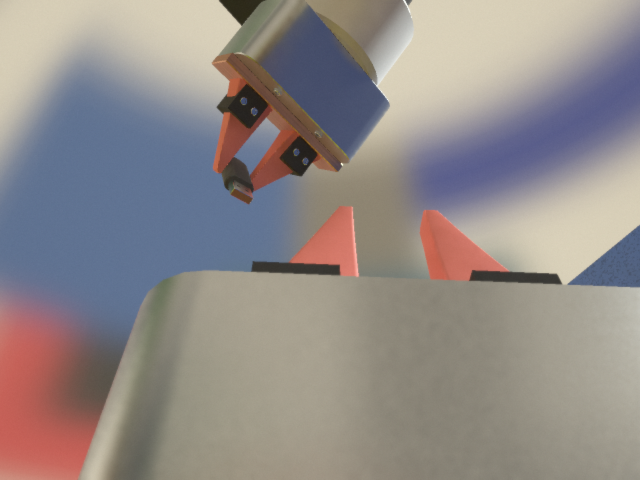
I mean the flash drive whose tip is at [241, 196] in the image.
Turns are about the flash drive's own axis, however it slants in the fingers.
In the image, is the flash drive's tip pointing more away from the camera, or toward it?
Toward
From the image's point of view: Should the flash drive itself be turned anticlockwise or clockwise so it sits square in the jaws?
Clockwise
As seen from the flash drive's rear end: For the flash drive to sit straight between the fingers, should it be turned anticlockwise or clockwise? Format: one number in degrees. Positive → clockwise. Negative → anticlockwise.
-12
